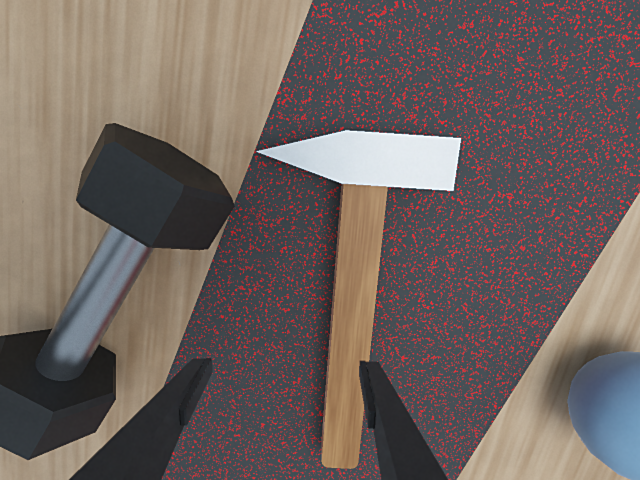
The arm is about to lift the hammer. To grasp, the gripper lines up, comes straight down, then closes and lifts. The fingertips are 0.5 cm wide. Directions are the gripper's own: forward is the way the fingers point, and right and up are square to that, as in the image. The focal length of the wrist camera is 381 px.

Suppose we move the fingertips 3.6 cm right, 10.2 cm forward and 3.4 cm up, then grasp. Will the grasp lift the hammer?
Yes.

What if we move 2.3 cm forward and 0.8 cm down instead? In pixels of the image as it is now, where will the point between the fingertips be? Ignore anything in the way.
[291, 351]

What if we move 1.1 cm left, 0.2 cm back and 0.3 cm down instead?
[251, 376]

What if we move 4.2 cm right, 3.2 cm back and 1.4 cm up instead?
[453, 392]
